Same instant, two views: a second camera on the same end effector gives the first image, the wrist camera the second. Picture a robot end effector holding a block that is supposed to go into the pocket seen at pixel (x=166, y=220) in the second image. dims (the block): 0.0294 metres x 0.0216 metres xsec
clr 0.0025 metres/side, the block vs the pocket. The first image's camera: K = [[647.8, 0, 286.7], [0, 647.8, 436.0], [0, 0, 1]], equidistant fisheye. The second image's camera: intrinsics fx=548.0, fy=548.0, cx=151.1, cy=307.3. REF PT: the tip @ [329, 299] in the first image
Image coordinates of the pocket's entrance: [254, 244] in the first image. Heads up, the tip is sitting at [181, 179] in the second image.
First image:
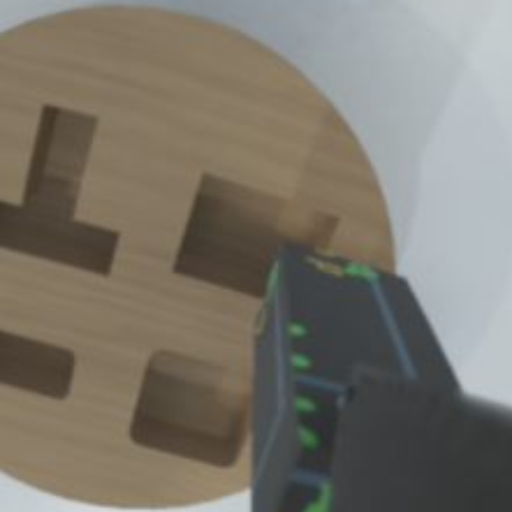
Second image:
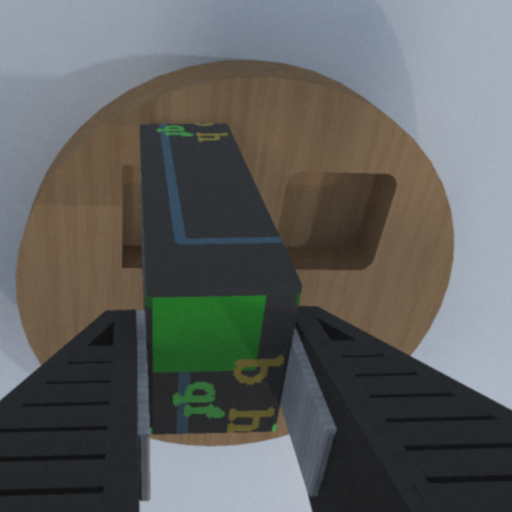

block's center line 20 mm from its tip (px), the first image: [338, 338]
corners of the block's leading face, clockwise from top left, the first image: [285, 243], [400, 278], [369, 351], [259, 320]
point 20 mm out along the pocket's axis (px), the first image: [253, 273]
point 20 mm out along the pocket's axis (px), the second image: [169, 253]
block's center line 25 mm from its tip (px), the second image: [189, 222]
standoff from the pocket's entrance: 14.3 mm
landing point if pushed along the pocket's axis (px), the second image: [177, 159]
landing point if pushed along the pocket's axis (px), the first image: [324, 276]
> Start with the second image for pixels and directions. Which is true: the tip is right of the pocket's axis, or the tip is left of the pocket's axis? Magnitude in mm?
6.1 mm right
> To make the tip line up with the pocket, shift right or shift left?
left
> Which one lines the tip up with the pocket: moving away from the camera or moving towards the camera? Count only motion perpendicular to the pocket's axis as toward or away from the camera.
away
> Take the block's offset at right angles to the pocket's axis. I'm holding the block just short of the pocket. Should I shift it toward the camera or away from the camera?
I should shift it away from the camera.
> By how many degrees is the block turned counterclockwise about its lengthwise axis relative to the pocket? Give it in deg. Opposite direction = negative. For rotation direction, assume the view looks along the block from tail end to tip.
2
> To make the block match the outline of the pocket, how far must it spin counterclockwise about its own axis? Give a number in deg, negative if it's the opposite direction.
-2
